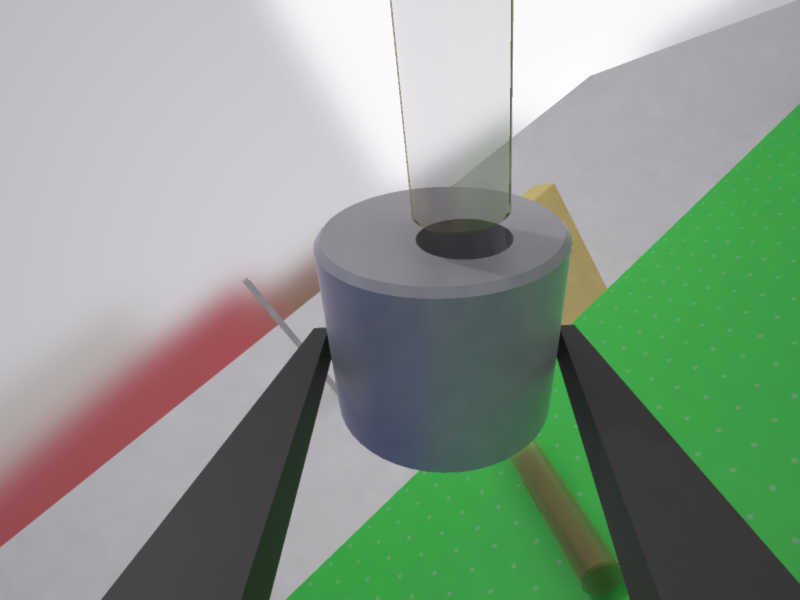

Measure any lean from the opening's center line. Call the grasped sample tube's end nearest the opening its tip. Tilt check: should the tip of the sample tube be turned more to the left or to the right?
left

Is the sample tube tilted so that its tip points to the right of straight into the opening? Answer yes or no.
yes
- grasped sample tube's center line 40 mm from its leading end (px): (452, 30)
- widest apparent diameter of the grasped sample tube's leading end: 89 px
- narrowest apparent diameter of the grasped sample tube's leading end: 35 px

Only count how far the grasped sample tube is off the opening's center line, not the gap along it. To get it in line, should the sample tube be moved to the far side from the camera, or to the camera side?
To the far side from the camera, 1.8 mm.

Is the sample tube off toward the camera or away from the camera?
toward the camera
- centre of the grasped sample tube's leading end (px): (460, 214)
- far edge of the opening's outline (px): (464, 218)
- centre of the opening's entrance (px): (463, 237)
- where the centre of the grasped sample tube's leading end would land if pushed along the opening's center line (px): (460, 240)
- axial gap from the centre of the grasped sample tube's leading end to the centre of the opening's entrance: 0.0069 m
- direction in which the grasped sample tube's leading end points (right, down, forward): [0.11, 0.84, 0.53]
